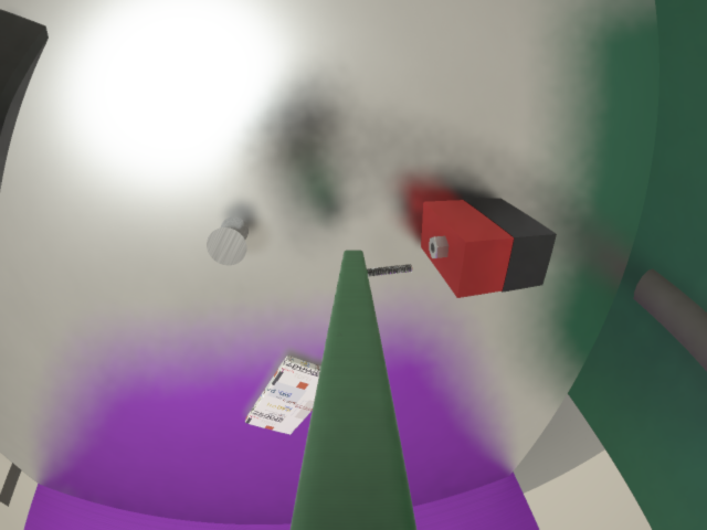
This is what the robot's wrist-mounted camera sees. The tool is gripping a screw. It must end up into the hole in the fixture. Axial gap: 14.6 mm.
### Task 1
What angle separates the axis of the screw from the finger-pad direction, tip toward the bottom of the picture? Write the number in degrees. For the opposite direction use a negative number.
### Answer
-2

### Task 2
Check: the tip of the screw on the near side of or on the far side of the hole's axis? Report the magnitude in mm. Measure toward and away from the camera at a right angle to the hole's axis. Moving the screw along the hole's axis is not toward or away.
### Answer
8.2 mm to the near side

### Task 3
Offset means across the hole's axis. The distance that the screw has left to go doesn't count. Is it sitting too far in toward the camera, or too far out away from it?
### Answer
Too far in toward the camera

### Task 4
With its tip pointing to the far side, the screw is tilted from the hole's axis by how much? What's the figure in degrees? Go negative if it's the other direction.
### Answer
0

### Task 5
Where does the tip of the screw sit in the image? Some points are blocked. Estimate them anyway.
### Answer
(411, 267)

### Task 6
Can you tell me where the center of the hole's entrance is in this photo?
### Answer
(432, 247)

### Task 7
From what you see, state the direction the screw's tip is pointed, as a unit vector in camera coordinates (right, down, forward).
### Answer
[0.99, -0.10, 0.11]

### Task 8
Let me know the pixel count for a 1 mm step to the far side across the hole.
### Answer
0.7

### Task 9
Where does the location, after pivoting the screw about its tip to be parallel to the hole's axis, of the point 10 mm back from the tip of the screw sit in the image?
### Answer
(390, 270)

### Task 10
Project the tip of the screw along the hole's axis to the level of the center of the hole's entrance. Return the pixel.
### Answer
(440, 264)

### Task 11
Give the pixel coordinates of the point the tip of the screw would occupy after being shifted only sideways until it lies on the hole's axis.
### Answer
(404, 250)

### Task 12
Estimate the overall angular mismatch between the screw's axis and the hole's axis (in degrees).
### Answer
0
